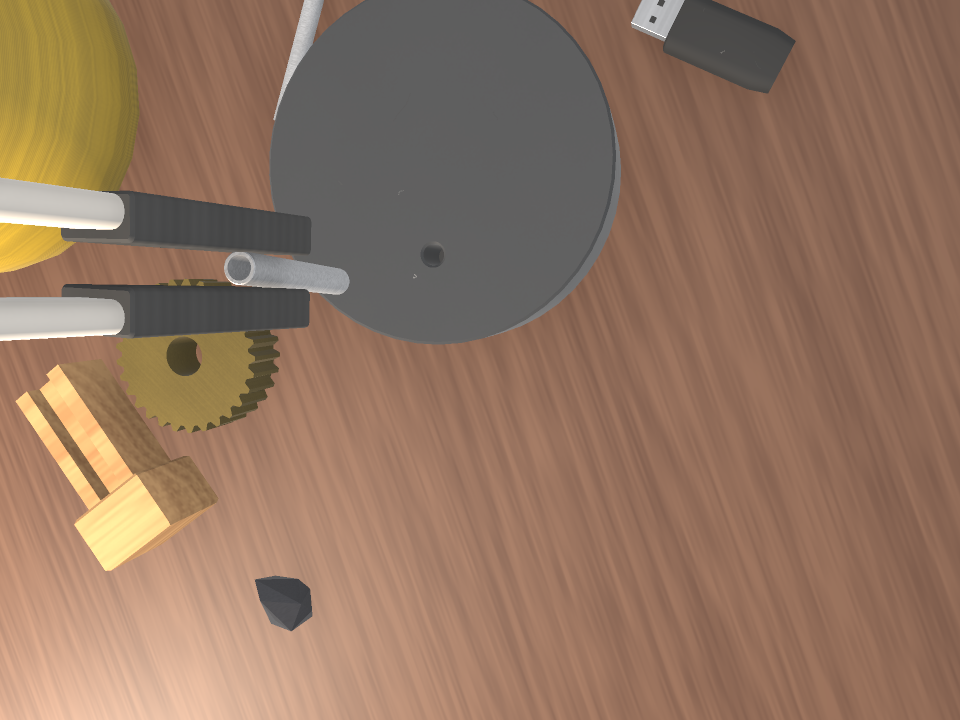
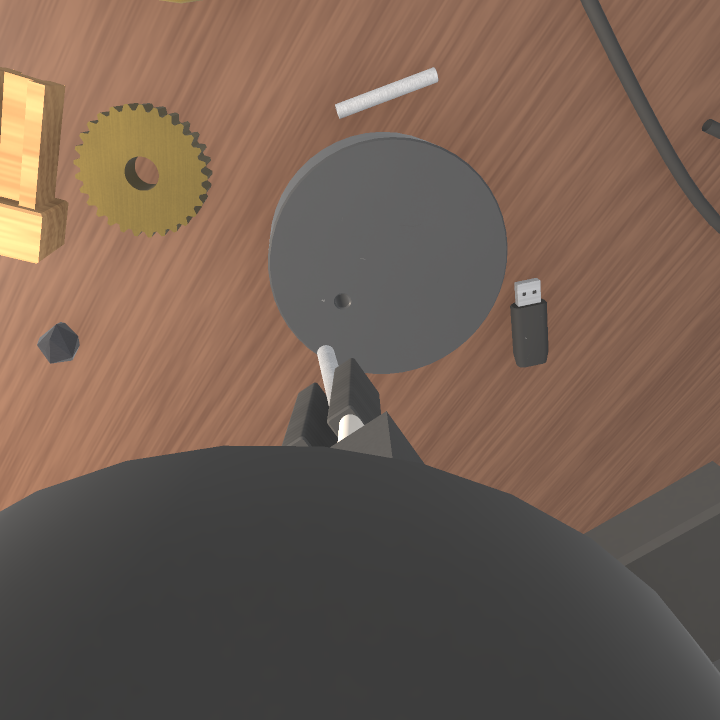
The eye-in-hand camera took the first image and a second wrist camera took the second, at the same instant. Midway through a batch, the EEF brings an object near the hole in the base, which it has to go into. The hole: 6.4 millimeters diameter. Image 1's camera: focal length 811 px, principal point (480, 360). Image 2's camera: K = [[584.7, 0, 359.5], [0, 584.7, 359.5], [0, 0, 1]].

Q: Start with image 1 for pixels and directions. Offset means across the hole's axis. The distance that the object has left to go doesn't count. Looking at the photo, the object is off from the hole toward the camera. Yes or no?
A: No

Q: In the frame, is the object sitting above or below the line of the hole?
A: Below

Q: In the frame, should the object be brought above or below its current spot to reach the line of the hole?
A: Above

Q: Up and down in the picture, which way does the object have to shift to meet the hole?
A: Up

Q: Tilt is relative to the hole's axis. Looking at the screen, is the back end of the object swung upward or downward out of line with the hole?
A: upward

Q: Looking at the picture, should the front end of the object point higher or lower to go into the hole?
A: higher
